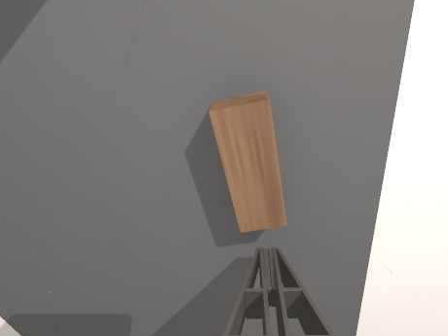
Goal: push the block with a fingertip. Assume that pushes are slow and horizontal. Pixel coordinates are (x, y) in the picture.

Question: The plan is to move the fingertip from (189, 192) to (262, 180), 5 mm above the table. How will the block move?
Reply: It slides, and turns counterclockwise by about 30° (seen from above).

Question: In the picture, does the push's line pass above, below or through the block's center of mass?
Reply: Below it

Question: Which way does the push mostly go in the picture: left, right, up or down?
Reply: right
